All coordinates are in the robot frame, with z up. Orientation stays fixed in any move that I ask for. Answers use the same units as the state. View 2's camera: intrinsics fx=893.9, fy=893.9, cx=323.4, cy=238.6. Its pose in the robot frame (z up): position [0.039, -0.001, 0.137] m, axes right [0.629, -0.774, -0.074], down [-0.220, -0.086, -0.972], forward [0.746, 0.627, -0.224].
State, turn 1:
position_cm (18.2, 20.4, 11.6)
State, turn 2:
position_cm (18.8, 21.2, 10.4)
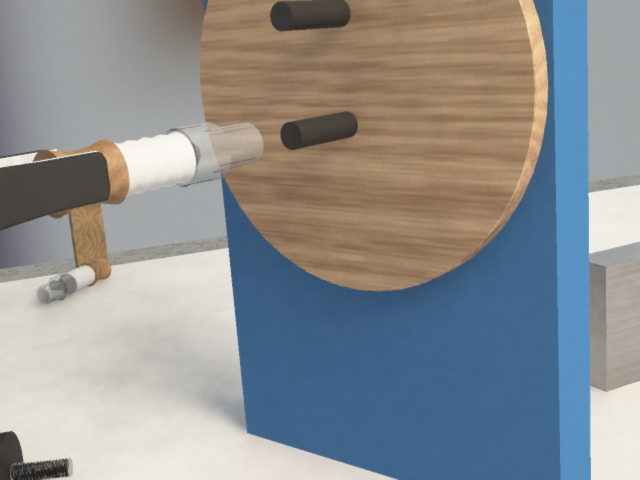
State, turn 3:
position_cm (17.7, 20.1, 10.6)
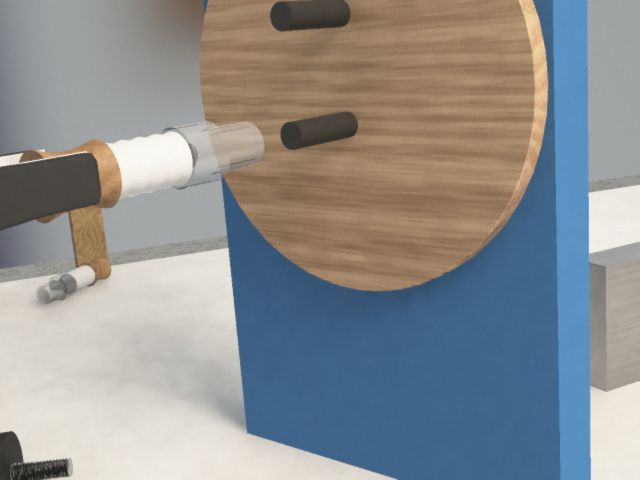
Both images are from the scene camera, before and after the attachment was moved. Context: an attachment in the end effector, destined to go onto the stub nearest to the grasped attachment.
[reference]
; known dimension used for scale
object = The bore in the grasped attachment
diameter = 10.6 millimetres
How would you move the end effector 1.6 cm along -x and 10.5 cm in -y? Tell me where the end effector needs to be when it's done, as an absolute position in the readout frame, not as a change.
(16.1, 9.6, 10.6)
